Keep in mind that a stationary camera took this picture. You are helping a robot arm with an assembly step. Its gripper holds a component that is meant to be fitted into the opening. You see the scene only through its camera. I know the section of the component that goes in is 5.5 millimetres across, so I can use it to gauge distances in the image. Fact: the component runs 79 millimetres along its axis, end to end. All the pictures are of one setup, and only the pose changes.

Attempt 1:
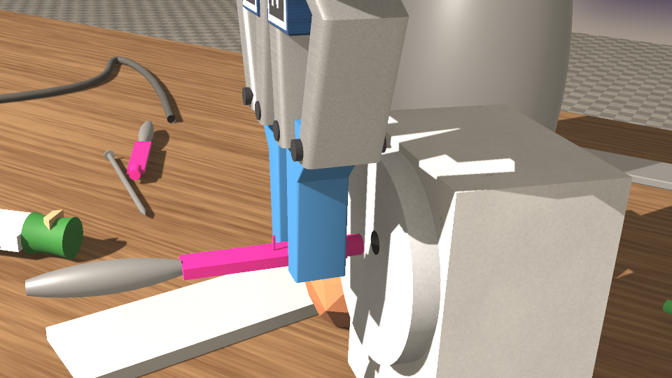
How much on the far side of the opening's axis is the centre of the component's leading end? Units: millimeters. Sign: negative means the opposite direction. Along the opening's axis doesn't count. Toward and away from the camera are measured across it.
0.0

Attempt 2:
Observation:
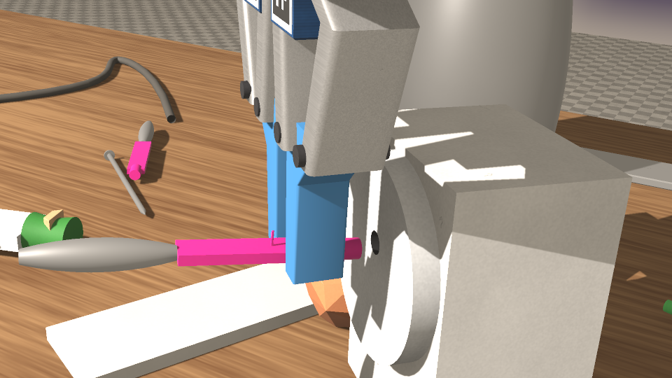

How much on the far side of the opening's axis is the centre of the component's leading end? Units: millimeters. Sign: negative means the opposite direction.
-1.6

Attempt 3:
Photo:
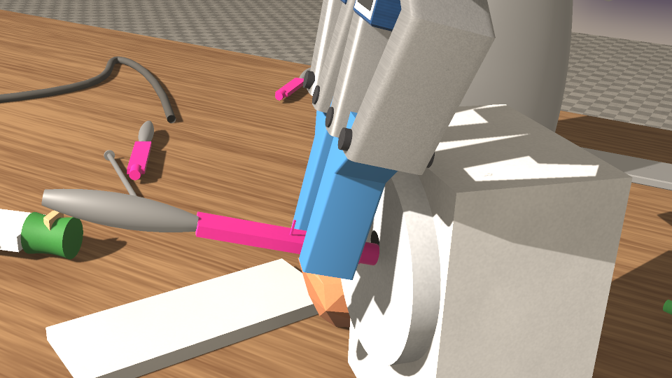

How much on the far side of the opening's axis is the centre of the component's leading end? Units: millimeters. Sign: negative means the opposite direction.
-3.6

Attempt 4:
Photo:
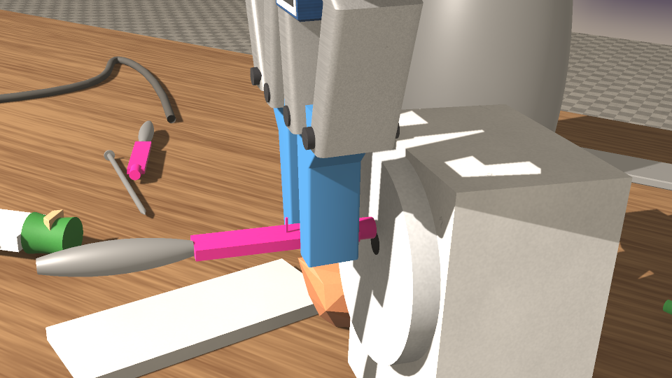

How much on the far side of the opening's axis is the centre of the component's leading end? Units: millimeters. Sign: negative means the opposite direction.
-2.9

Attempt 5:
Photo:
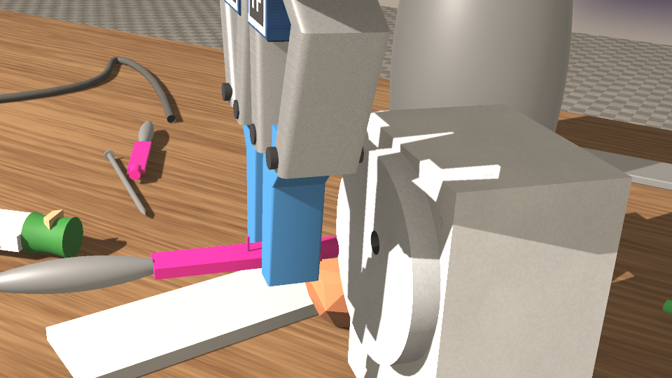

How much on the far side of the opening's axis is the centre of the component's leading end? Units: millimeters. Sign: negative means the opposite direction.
0.0

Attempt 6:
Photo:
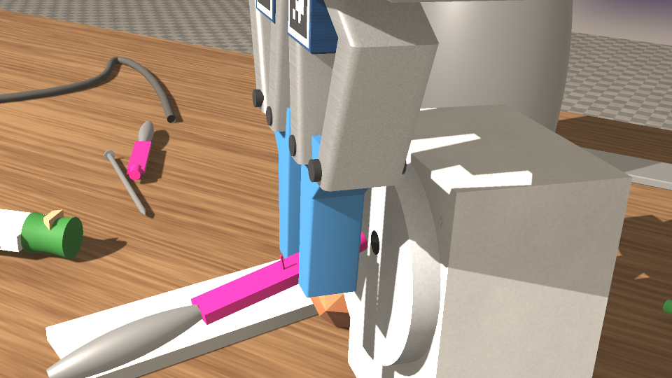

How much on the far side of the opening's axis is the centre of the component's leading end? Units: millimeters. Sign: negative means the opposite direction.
-0.7
